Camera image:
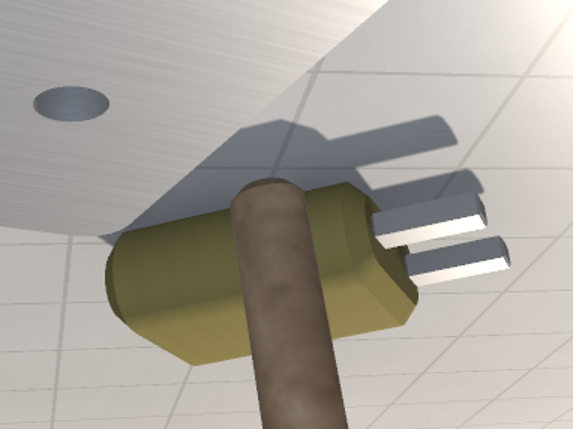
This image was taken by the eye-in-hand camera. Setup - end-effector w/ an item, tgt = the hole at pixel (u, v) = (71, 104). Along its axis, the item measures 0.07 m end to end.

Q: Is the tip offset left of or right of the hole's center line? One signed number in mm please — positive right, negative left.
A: 18.2
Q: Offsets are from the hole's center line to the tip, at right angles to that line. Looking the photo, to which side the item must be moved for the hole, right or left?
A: Left
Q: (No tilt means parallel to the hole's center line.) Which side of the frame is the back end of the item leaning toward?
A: Right
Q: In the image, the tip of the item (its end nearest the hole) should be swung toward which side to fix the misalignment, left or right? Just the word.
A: right
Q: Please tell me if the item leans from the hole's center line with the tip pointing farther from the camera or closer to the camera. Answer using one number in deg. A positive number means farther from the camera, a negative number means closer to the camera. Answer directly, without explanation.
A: 1
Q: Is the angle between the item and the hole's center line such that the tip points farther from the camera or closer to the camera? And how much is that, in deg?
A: 1° farther
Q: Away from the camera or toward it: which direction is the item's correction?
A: Away from the camera.
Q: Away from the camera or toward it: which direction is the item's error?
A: Toward the camera.
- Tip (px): (265, 189)
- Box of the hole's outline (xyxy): [32, 86, 109, 121]
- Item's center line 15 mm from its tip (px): (292, 350)
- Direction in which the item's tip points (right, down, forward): [-0.18, -0.81, 0.56]
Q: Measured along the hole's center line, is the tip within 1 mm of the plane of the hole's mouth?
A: No
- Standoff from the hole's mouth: 12.1 mm
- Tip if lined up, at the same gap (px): (68, 219)
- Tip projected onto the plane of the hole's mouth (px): (256, 74)
